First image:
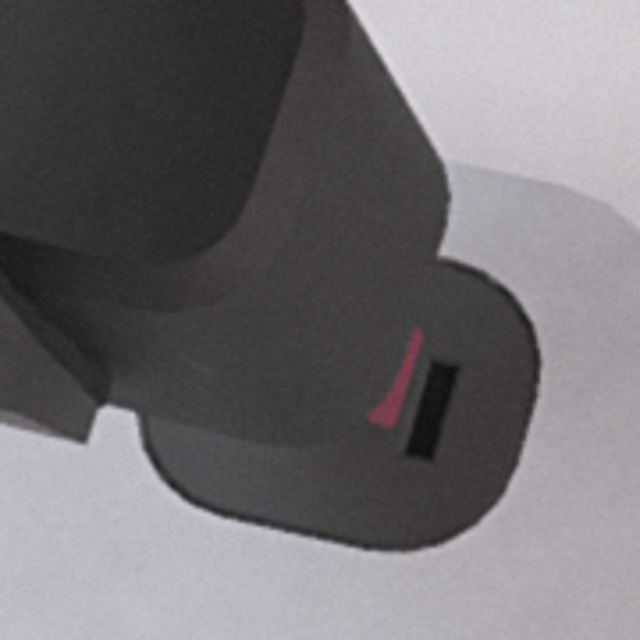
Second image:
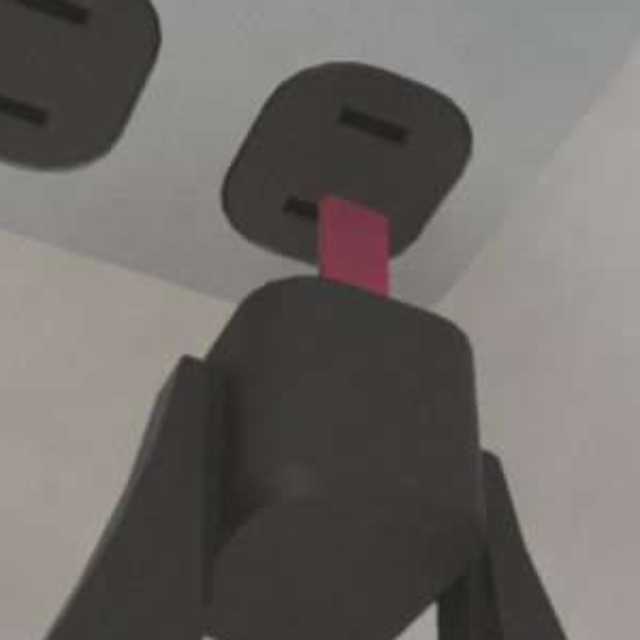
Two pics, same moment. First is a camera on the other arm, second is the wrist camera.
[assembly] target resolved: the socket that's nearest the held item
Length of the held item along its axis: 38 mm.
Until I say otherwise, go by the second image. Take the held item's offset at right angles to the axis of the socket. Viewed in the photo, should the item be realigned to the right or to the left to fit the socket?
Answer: Right
